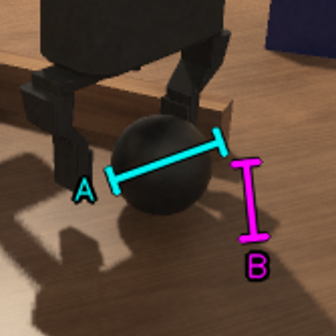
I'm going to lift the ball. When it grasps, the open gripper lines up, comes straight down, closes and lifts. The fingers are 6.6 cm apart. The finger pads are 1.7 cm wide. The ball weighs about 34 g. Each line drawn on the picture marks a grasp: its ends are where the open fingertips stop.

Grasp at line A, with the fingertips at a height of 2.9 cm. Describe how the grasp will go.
It's held firmly, and lifts cleanly.
